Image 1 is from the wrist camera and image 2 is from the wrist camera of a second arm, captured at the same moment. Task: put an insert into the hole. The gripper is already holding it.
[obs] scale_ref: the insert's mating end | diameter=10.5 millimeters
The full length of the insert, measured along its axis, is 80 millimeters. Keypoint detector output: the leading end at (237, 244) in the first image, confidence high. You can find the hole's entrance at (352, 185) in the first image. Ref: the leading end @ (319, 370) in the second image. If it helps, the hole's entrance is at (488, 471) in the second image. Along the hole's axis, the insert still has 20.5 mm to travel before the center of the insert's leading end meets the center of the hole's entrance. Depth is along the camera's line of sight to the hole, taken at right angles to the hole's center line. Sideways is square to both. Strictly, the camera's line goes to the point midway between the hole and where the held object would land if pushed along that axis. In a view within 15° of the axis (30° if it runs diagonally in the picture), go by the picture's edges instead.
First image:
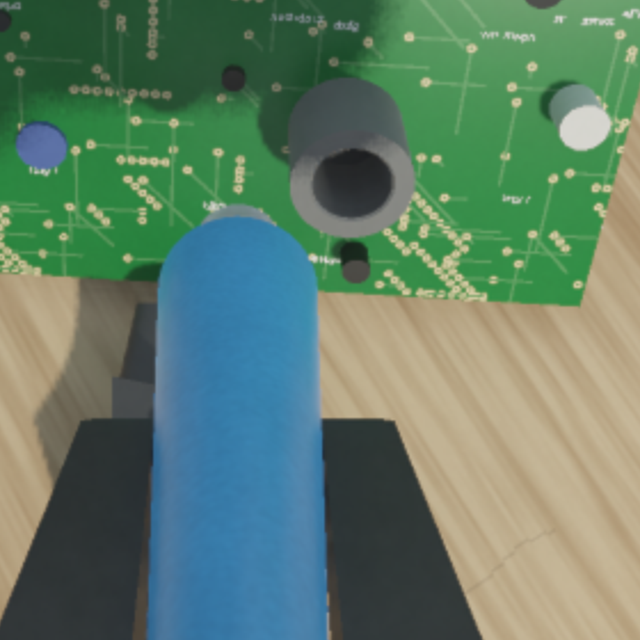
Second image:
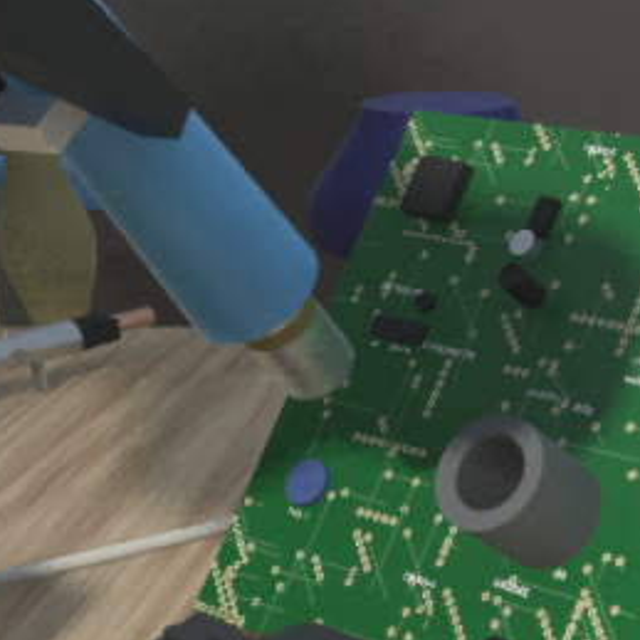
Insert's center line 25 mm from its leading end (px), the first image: (237, 328)
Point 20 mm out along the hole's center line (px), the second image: (401, 412)
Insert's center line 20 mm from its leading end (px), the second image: (234, 265)
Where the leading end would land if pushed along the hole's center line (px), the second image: (411, 431)
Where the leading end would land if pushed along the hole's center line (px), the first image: (241, 160)
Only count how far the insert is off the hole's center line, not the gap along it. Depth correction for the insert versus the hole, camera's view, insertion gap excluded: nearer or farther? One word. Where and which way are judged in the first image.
farther
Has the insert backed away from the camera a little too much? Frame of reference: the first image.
No
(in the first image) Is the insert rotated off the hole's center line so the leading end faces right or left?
Left
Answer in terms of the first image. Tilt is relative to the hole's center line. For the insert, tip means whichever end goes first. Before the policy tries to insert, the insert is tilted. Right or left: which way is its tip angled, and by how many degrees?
Left, 2.2 degrees
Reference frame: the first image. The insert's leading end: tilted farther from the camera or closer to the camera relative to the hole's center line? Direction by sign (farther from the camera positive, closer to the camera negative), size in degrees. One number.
14.2
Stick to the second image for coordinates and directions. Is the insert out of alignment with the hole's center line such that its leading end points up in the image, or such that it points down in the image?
Down
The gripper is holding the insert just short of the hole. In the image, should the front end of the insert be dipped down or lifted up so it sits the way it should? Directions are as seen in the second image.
up
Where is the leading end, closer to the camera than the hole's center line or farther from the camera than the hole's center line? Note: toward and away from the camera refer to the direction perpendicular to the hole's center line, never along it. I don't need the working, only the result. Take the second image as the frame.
Farther
